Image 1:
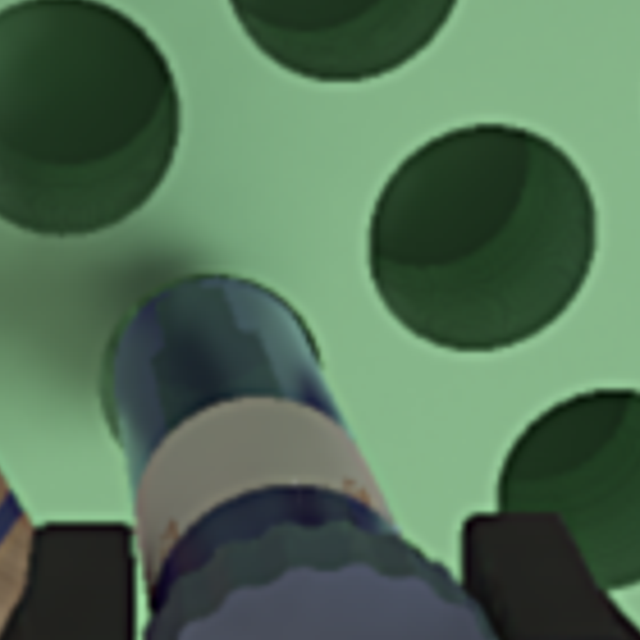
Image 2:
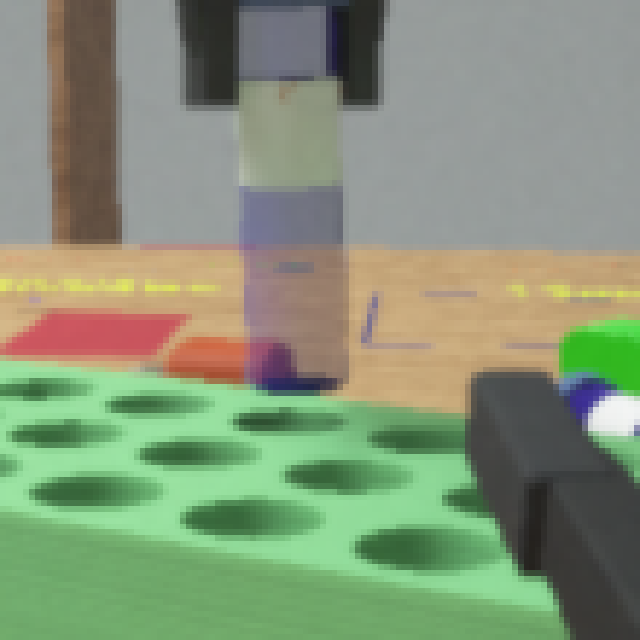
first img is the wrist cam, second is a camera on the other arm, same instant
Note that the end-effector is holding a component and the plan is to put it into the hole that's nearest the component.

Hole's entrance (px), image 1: (210, 384)
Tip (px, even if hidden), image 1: (211, 372)
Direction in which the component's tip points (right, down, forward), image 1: [-0.07, -0.41, 0.91]
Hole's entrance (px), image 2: (287, 421)
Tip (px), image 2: (298, 385)
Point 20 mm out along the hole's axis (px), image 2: (286, 322)
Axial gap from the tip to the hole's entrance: 8 mm
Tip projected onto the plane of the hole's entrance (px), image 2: (298, 424)
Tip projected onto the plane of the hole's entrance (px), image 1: (207, 350)
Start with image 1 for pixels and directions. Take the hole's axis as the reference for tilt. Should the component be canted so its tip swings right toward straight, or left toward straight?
Right
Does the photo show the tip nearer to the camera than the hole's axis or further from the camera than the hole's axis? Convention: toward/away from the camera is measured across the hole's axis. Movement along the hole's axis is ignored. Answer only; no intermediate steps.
Nearer
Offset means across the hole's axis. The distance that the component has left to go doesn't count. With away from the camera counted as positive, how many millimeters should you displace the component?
4 mm
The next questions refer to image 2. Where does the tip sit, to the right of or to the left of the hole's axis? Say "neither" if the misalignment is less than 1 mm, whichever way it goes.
Right
